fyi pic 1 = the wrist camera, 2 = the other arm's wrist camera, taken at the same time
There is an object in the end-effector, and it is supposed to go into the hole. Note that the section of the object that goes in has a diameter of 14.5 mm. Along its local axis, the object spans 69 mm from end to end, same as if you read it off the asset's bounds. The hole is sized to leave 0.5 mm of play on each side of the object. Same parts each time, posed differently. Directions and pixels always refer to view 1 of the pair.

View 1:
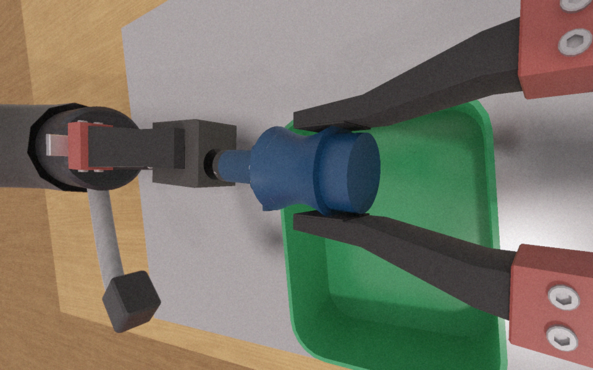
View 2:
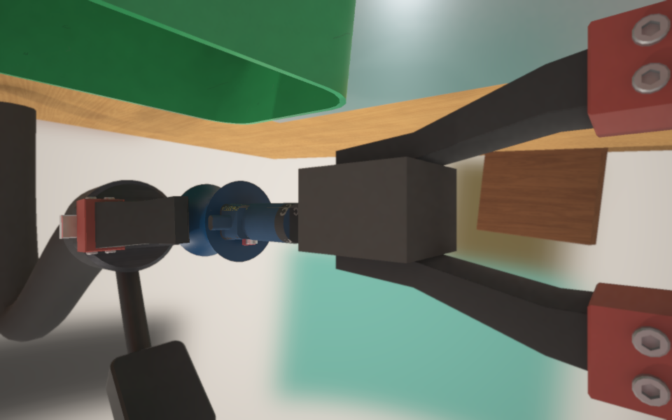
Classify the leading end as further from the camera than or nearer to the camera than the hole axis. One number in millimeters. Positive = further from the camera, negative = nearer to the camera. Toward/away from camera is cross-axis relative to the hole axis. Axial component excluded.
-3.7
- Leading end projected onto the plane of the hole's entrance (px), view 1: (210, 164)
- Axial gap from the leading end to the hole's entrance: 10.2 mm

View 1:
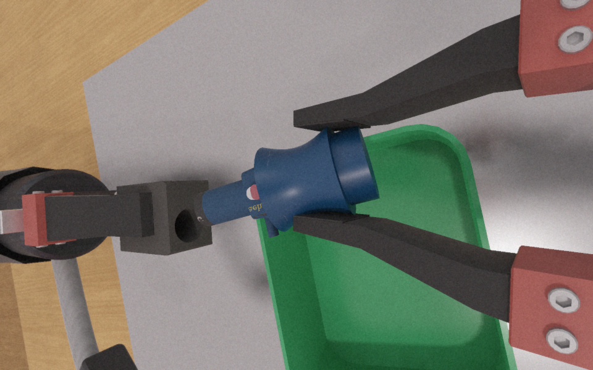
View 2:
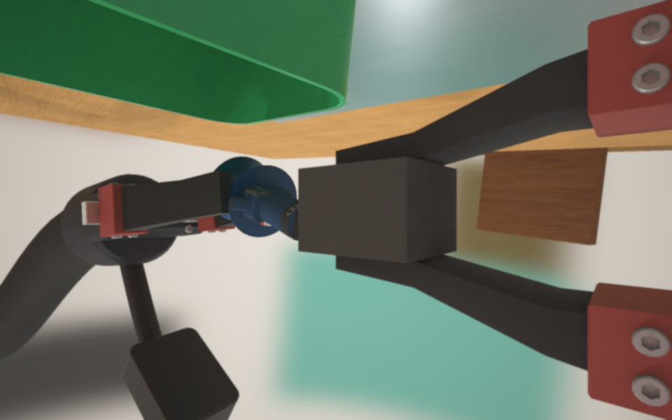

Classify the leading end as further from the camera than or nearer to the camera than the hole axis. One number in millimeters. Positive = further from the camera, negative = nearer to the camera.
-4.8
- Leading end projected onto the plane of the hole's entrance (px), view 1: (180, 210)
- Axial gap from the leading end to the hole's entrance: 15.4 mm

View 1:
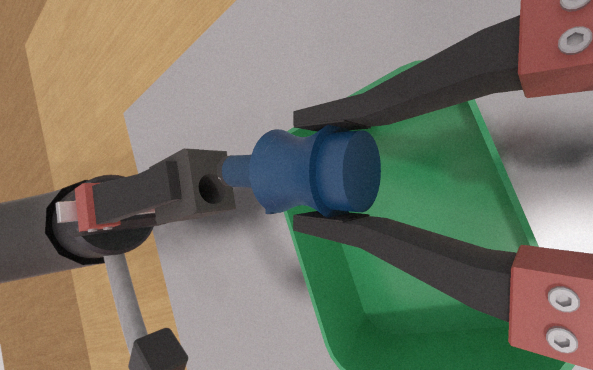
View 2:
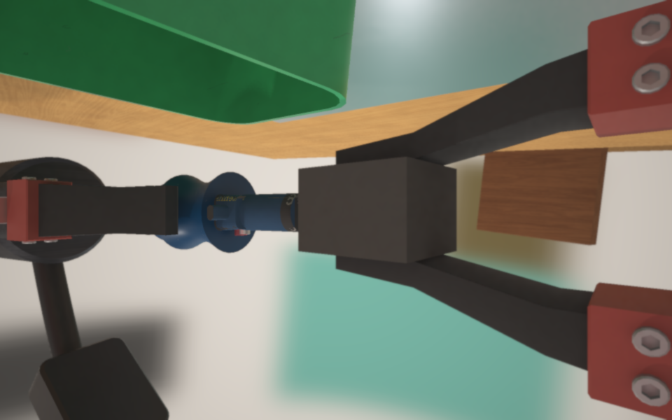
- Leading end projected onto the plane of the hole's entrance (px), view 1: (210, 178)
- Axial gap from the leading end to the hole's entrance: 14.8 mm

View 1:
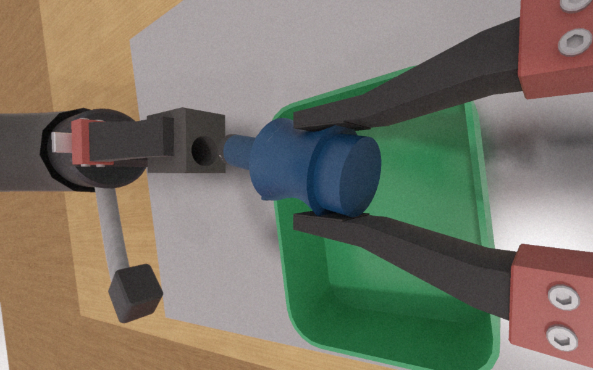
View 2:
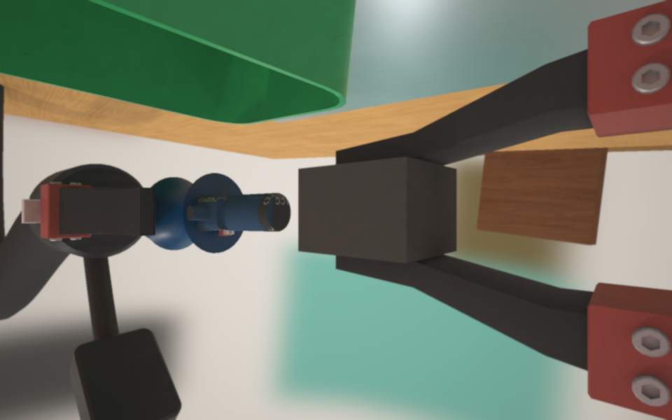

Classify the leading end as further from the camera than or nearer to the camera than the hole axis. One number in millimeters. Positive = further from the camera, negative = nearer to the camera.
0.1
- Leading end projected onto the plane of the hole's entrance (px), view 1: (205, 151)
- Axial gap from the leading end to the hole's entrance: 20.5 mm
